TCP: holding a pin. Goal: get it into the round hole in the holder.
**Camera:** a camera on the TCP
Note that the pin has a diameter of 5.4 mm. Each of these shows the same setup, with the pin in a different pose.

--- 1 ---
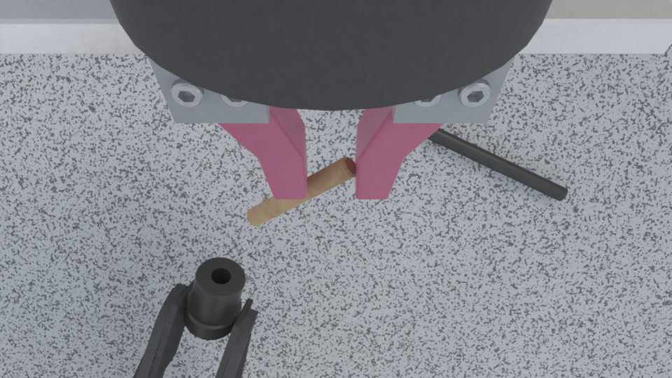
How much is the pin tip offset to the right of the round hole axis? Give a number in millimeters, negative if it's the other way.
4.6
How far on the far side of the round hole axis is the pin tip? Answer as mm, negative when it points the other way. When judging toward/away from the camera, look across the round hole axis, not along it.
-0.7
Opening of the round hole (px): [221, 276]

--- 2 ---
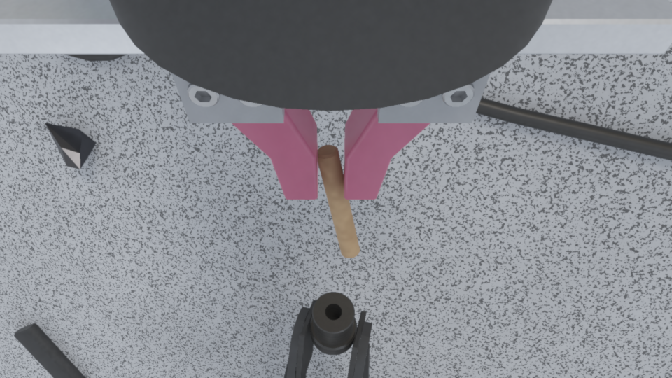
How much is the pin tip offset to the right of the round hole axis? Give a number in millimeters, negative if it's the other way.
4.7
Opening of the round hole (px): [333, 311]

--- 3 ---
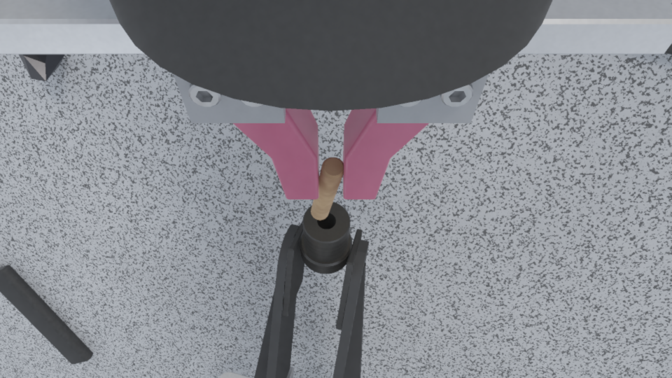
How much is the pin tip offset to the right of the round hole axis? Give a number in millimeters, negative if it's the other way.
-2.2
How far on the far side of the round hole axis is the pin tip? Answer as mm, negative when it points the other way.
-3.7
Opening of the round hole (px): [326, 220]

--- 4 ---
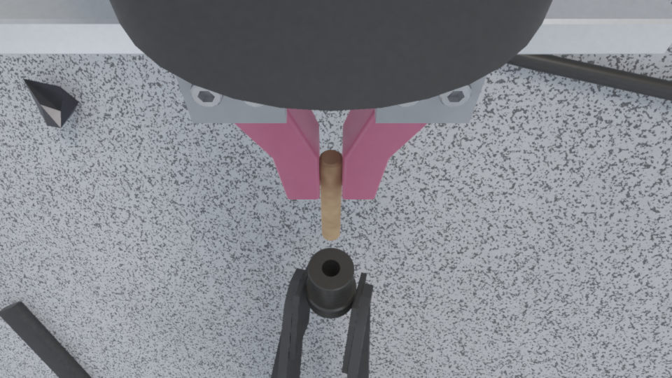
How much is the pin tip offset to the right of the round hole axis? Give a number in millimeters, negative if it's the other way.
0.0
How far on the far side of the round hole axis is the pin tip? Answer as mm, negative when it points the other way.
0.0
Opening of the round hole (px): [331, 268]

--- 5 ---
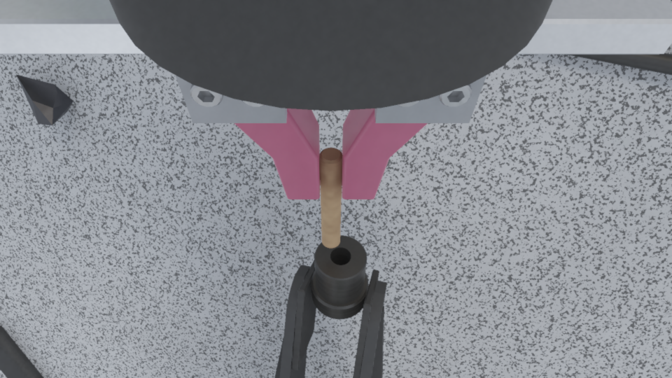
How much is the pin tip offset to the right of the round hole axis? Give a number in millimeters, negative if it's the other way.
-3.0
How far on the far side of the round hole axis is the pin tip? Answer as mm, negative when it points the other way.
0.8
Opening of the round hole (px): [340, 256]

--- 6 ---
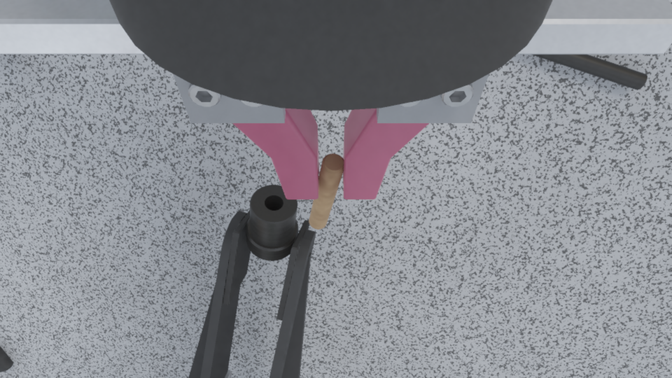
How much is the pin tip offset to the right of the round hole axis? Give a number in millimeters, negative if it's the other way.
14.5
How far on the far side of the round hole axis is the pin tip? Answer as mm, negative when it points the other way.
-12.5
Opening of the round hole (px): [273, 202]
